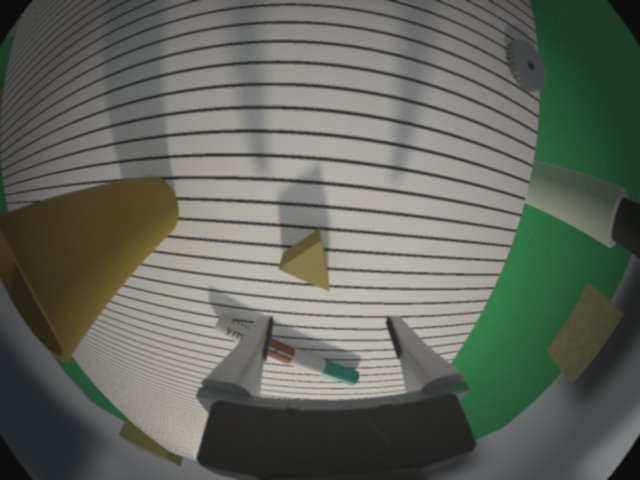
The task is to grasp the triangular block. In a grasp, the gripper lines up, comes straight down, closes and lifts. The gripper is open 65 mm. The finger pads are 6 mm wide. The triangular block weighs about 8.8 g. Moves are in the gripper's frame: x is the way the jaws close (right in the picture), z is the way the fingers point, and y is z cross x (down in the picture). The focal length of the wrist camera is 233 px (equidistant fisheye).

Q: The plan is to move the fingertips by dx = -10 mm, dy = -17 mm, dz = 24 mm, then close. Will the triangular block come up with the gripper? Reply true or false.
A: true
